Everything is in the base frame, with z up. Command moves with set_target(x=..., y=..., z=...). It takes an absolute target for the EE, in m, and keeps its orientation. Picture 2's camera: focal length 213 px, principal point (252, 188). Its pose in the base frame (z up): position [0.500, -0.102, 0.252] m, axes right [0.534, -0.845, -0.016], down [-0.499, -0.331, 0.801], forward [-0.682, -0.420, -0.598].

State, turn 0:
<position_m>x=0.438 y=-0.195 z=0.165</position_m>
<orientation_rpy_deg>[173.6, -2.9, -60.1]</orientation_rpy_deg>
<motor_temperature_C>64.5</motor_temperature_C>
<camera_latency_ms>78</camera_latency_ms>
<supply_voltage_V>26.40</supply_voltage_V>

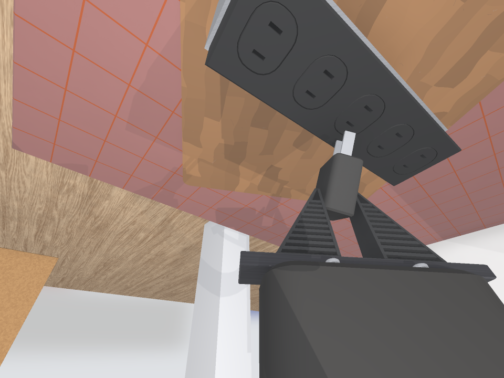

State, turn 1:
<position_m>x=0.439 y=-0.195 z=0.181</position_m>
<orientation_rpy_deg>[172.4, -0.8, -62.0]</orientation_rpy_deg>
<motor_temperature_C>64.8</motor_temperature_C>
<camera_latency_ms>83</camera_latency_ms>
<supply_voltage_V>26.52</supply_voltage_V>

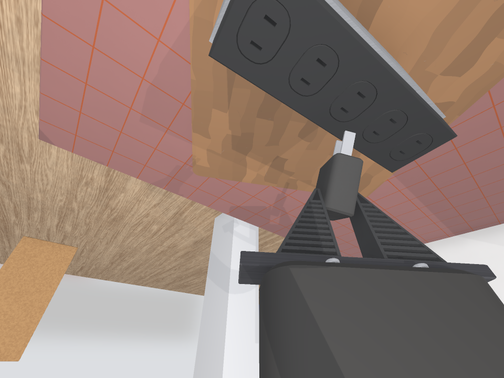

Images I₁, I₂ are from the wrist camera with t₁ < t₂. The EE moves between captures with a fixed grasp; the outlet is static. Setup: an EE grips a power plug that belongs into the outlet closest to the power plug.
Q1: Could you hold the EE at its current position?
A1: set_target(x=0.439, y=-0.195, z=0.181)
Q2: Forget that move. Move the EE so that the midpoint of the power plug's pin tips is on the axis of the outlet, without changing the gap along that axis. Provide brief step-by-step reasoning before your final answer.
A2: Now at x=0.439 y=-0.195 z=0.181
Move by x=0.012 y=0.001 z=0.000
x: 0.439 + 0.012 = 0.451
y: -0.195 + 0.001 = -0.194
z: 0.181 + 0.000 = 0.181
So: set_target(x=0.451, y=-0.194, z=0.181)
